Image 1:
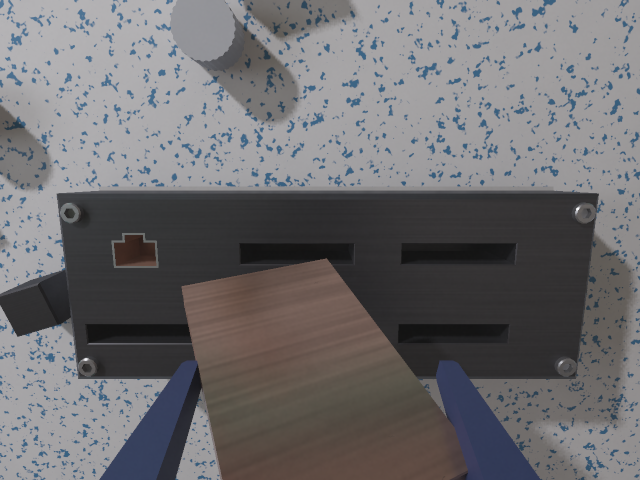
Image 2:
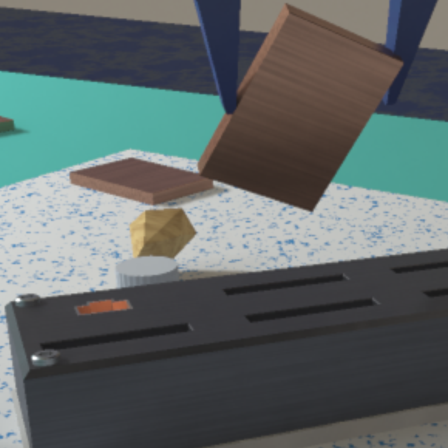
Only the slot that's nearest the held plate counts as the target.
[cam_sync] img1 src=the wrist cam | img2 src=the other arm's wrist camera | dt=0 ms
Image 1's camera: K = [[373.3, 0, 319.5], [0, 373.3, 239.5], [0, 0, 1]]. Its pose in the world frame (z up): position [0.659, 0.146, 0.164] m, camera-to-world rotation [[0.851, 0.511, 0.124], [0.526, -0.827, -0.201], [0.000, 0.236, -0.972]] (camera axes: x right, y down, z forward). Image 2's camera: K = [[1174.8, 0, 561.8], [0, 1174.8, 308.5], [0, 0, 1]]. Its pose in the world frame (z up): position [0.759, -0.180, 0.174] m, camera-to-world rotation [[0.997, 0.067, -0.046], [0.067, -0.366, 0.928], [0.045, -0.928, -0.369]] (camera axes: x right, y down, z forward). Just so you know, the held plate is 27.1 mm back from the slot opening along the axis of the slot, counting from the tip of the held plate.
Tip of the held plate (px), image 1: (259, 279)
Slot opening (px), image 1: (297, 254)
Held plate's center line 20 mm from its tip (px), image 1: (290, 345)
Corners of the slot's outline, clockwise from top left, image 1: (239, 244), (354, 244), (353, 264), (240, 264)
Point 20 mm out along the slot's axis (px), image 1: (292, 271)
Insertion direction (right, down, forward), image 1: [0.00, -0.17, 0.99]
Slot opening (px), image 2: (287, 284)
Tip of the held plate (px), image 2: (255, 189)
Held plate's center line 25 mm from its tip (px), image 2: (299, 114)
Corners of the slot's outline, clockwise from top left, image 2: (222, 289), (342, 273), (349, 279), (227, 295)
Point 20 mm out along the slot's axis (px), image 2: (282, 213)
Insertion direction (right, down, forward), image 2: [-0.01, 0.95, 0.31]
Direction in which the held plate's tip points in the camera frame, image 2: [-0.55, 0.73, 0.40]
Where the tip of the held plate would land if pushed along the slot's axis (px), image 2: (262, 287)
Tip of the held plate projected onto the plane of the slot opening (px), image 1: (274, 254)
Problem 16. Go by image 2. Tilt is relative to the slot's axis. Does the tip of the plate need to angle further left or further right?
Further right
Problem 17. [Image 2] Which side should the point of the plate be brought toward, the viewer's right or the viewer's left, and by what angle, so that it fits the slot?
The viewer's right, 29°
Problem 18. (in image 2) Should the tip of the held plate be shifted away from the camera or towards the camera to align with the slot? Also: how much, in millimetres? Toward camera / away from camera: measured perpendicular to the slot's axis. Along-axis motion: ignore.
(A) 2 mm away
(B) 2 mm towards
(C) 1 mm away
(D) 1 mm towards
A
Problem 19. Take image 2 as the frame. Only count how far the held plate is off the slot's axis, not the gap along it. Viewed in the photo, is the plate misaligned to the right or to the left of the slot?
Left
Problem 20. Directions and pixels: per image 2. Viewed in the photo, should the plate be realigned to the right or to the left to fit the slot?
Right
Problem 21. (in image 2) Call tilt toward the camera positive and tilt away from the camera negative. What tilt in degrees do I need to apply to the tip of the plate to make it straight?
+19°
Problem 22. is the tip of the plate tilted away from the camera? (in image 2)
yes
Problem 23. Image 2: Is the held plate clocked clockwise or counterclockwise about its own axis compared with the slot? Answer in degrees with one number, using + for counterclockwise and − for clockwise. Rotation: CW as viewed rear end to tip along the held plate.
0
